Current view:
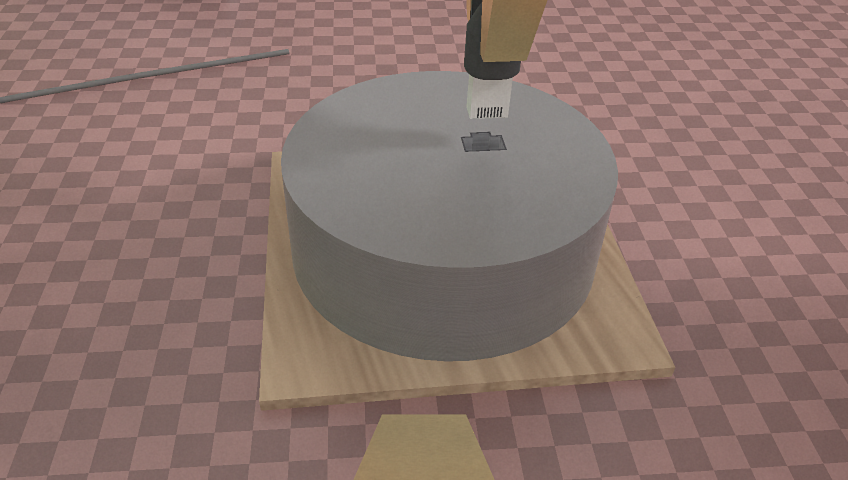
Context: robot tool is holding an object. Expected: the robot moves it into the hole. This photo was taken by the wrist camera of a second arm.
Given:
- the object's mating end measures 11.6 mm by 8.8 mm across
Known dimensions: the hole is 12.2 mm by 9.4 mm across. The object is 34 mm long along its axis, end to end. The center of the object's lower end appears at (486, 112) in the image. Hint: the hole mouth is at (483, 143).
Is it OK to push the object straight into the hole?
Yes. It's lined up and straight, so slide it straight in.

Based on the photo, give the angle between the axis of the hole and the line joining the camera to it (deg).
56 degrees

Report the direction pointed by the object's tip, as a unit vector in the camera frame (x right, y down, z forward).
[-0.03, 0.75, 0.66]

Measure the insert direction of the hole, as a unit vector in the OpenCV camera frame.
[-0.03, 0.75, 0.66]

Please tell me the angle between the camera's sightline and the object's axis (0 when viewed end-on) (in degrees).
59 degrees

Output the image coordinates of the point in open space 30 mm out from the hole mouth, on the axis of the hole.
(492, 56)

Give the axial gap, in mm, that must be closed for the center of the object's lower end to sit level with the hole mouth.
11.1 mm

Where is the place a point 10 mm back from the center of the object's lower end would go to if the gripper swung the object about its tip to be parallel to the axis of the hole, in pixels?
(489, 83)

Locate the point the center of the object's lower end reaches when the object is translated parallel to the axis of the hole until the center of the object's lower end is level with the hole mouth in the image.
(483, 143)
